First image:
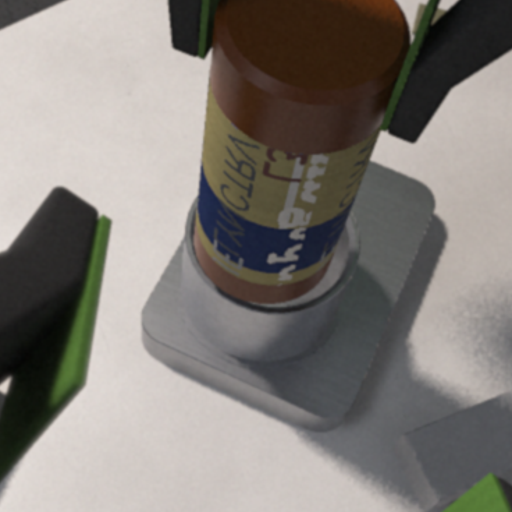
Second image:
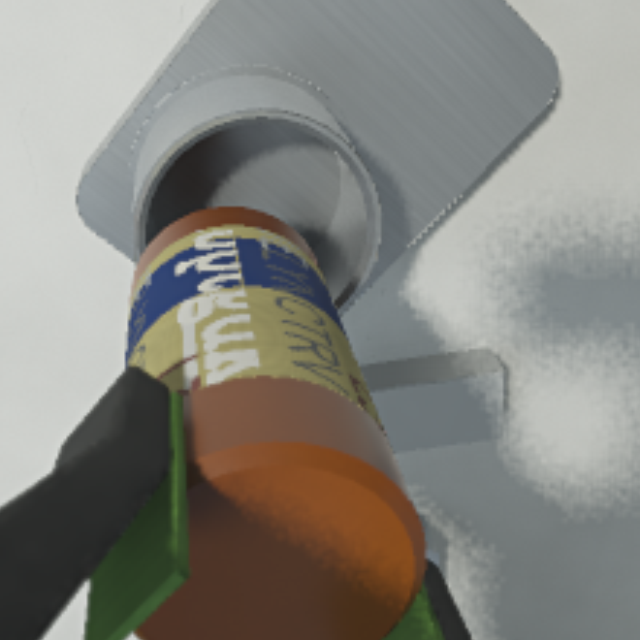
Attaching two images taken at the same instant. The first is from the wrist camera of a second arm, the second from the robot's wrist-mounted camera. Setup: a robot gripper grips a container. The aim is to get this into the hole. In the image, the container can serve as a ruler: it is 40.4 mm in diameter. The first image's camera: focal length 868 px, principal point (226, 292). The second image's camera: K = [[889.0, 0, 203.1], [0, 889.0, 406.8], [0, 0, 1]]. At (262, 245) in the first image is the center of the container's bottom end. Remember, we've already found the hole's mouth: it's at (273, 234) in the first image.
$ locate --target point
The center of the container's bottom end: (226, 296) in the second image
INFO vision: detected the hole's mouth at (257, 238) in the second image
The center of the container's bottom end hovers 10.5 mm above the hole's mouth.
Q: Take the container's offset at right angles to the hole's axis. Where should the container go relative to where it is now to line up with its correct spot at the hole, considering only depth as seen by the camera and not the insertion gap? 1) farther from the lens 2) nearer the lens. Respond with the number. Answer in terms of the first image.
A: 1
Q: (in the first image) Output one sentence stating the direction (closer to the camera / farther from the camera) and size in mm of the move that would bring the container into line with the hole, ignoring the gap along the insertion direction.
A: Move it 11.1 mm farther from the camera.
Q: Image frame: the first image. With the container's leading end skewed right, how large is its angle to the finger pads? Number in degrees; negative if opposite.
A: 0.0
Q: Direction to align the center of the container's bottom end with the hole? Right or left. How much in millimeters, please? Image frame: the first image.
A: right, 2.3 mm
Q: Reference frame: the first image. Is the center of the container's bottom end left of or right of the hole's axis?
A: left
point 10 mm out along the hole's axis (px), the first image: (277, 217)
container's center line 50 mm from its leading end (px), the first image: (287, 139)
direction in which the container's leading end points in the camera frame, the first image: [-0.08, 0.46, 0.88]
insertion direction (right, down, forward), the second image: [-0.04, -0.52, 0.86]
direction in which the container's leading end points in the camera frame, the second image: [-0.04, -0.52, 0.86]
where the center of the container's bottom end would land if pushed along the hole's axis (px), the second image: (223, 276)
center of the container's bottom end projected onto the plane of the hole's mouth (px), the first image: (258, 263)
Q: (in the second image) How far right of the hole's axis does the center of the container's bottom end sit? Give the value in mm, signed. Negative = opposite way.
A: -8.9
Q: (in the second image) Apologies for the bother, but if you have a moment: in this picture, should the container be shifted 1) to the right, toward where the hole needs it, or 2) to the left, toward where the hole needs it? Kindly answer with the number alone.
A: 1
